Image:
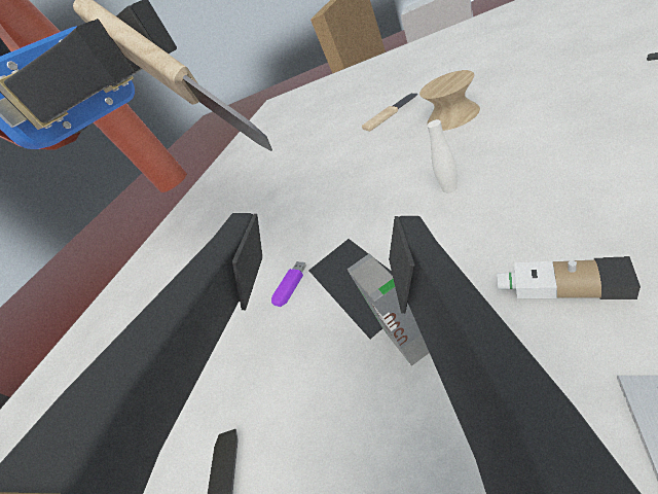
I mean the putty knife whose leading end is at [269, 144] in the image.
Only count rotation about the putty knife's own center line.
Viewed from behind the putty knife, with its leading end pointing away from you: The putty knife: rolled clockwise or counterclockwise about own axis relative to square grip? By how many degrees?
Clockwise, 24 degrees
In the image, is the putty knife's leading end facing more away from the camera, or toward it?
Toward
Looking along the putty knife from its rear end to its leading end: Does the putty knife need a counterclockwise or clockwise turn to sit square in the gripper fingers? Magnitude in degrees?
Counterclockwise, 24 degrees
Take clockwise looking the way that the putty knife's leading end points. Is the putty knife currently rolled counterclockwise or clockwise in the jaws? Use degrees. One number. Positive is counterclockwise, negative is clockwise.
-24
